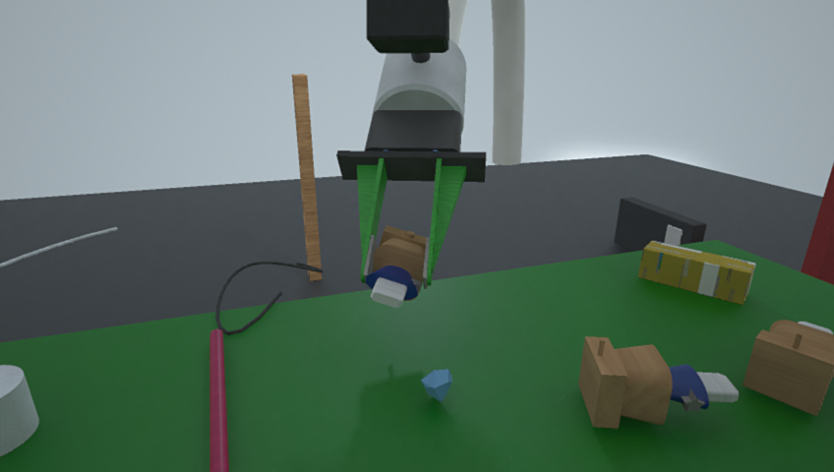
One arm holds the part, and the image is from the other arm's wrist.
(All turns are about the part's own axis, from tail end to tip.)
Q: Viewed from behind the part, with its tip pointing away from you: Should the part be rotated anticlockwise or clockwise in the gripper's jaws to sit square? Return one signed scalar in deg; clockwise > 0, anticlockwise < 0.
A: 17
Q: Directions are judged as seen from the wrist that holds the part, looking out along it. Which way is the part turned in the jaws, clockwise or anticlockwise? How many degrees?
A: anticlockwise, 17 degrees
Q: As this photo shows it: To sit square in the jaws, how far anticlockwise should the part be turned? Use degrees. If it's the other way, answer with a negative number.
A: 17
